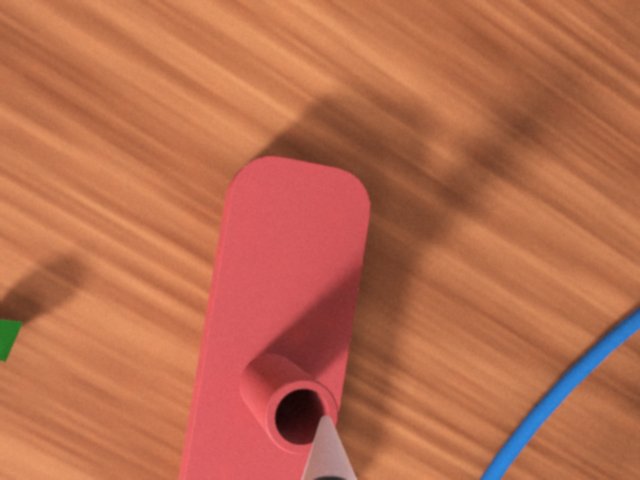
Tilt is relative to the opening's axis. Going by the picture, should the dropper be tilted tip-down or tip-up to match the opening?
tip-down
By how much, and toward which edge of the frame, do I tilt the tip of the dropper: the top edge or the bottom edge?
8.7° toward the bottom edge
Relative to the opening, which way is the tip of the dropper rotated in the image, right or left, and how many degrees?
Right, 13.3 degrees
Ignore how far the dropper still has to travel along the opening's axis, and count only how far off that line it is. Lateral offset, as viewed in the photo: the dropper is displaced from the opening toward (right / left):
Right
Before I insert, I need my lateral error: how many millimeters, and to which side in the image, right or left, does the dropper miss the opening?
4 mm, right
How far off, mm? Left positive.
-4 mm
